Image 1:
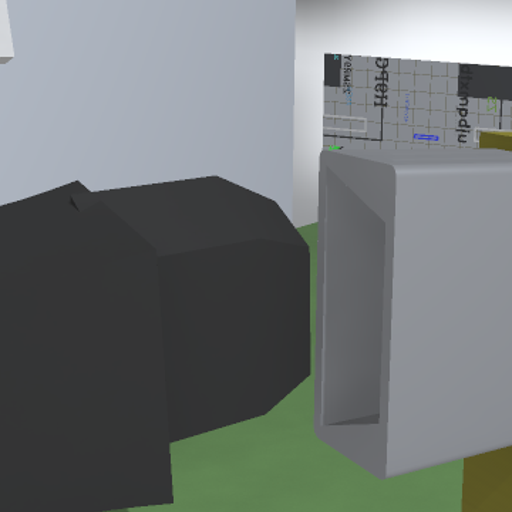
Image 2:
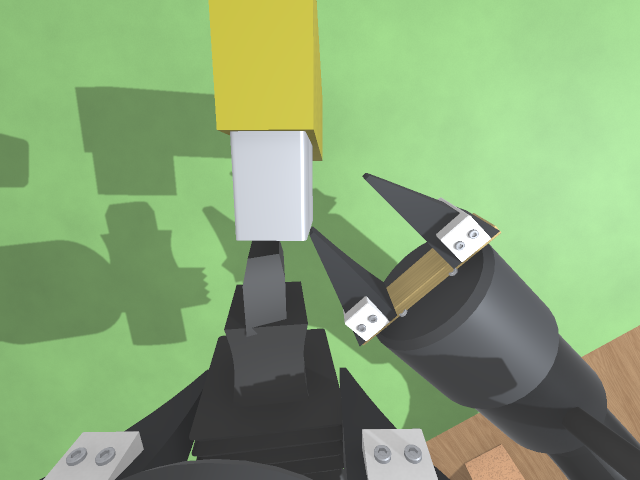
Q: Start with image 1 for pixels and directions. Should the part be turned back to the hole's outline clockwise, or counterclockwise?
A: counterclockwise
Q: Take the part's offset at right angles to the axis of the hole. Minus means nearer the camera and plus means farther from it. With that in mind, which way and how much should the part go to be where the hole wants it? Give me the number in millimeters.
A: -5 mm
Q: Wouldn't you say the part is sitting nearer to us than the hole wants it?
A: No
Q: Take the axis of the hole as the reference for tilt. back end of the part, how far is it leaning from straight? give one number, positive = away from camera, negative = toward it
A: +2.0°
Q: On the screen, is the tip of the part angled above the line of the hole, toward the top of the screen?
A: Yes
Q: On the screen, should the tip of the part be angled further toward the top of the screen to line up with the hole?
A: No
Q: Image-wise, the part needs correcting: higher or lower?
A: Lower
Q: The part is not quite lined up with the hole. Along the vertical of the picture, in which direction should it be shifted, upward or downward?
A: Downward
